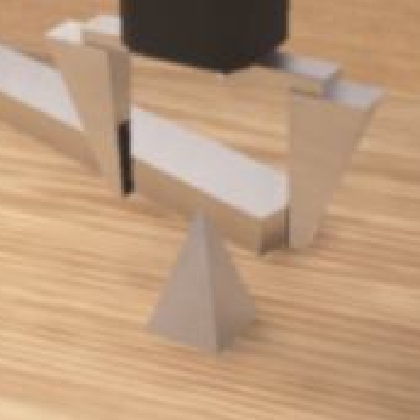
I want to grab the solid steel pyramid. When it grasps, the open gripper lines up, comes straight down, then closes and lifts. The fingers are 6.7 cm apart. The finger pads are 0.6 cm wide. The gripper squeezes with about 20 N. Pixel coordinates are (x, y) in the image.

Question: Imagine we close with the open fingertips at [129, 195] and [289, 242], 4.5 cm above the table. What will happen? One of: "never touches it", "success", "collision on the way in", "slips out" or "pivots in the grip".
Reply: success
